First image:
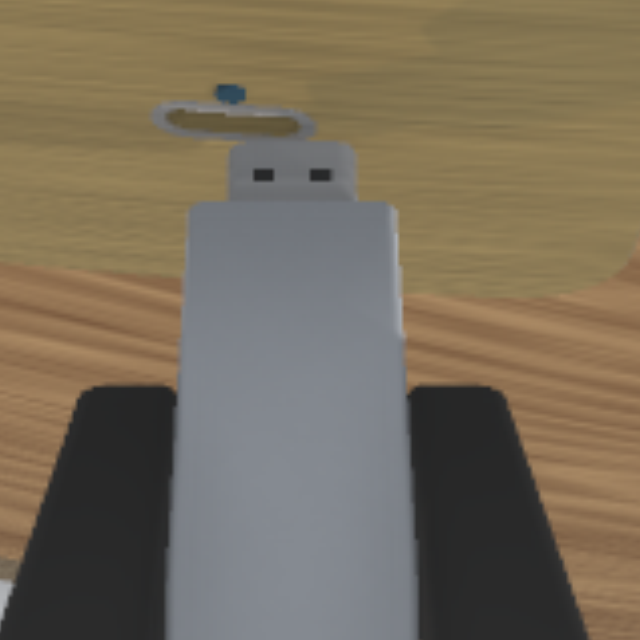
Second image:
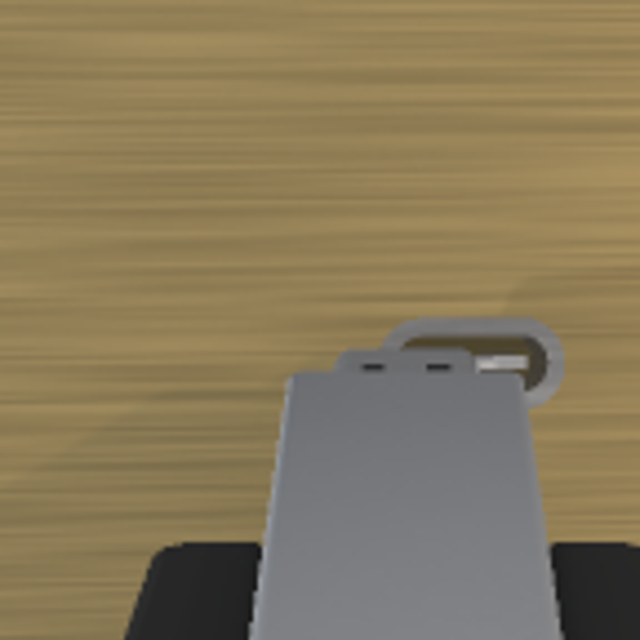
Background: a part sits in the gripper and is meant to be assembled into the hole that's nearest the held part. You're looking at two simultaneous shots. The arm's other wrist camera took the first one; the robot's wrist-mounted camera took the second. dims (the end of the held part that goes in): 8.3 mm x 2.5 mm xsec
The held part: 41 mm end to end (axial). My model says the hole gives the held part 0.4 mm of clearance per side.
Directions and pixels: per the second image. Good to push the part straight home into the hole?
No. Tilt the part's rear end 4 deg right and 20 deg up in the image, pivoting on its tip. Shift the part 4.0 mm right. Then slide it straight in.
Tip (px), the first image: [292, 153]
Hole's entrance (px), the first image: [233, 122]
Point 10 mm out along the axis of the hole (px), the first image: [218, 260]
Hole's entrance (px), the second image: [471, 363]
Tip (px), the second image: [405, 367]
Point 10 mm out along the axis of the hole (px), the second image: [492, 368]
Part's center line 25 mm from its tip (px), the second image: [405, 579]
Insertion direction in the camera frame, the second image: [-0.08, 0.24, 0.97]
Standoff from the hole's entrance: 2.0 mm
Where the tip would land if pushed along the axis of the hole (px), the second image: [403, 366]
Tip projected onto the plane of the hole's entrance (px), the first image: [294, 125]

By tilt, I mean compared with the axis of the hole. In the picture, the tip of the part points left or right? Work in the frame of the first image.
left

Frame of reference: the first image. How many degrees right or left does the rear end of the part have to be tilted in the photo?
3° left.
